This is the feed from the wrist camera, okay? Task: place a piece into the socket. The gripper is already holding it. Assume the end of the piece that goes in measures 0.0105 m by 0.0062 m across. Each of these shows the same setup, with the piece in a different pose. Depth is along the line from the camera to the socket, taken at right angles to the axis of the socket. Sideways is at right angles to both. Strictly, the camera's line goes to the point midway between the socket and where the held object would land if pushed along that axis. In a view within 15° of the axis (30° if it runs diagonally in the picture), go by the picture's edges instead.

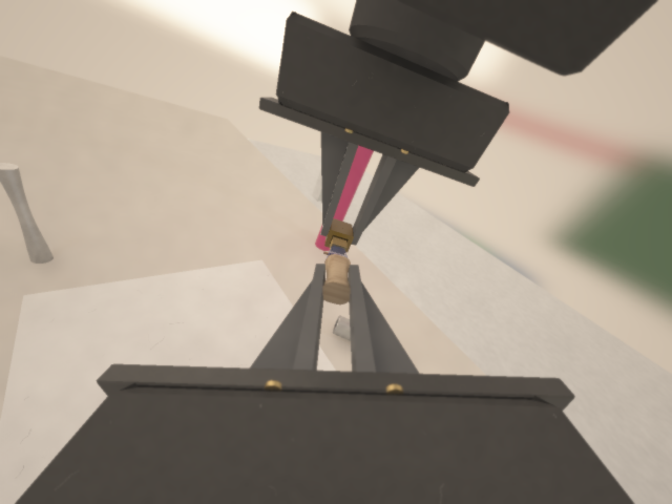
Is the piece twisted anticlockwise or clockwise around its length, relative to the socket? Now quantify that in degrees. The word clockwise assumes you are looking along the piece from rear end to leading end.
0°
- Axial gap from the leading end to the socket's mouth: 0.2 mm

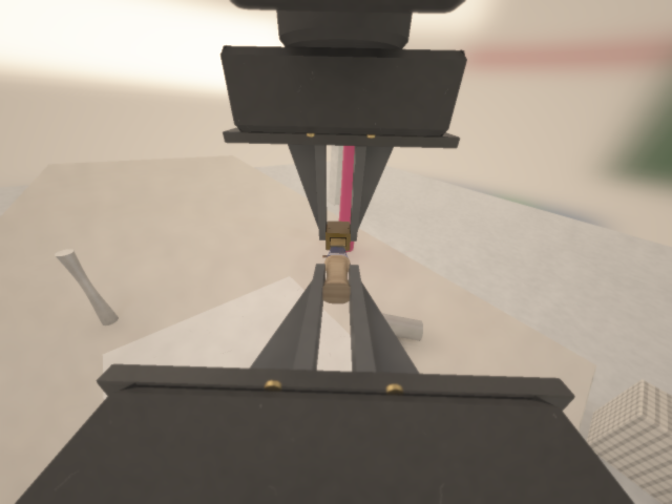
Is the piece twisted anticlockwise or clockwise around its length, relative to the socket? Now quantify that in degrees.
0°
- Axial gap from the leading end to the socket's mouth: 0.2 mm

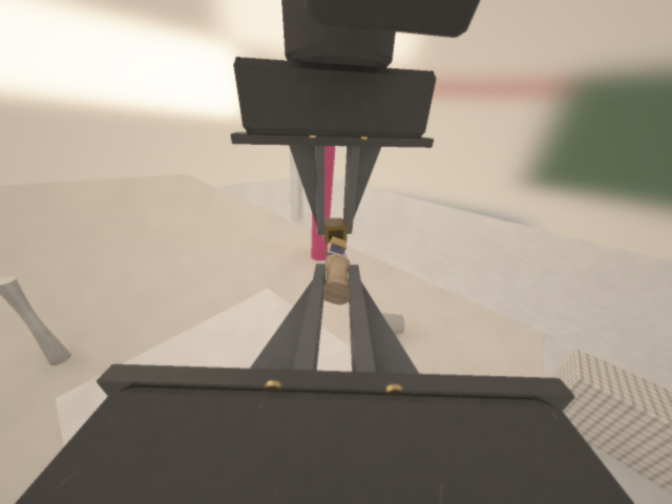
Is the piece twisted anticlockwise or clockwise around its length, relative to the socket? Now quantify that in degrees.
Clockwise, 20°
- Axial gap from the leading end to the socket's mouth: 16.9 mm

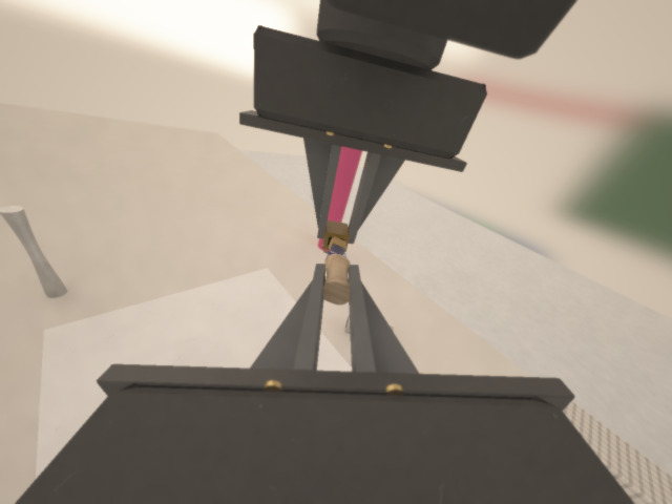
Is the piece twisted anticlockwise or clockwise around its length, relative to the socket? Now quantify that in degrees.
Clockwise, 15°
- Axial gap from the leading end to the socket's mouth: 1.3 mm

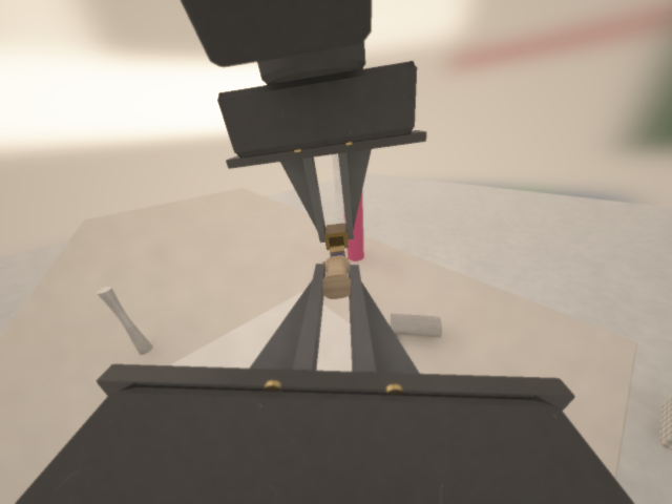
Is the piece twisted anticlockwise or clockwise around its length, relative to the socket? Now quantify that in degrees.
Anticlockwise, 2°
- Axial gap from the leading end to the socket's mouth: 16.1 mm

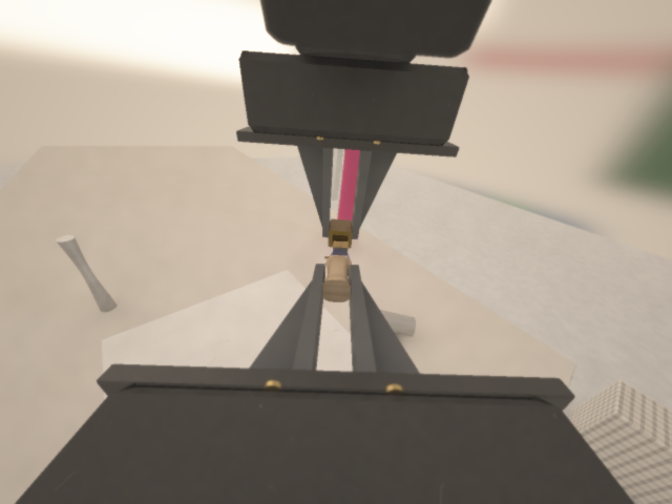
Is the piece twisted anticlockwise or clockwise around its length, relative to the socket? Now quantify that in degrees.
Anticlockwise, 2°
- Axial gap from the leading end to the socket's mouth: 9.2 mm

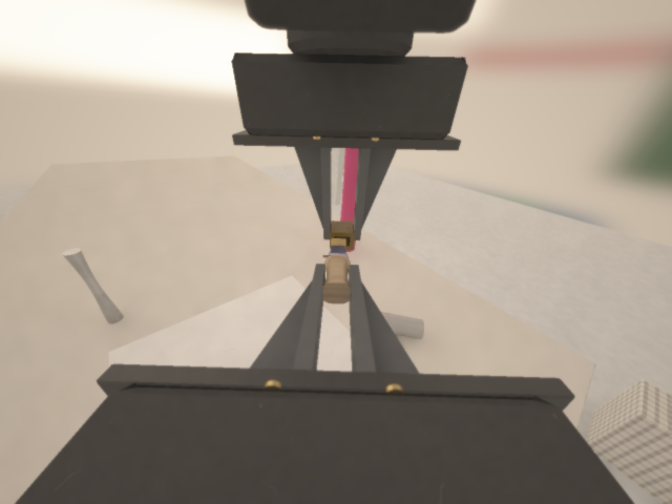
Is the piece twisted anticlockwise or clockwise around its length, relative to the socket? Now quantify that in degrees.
0°
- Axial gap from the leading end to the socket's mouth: 4.8 mm
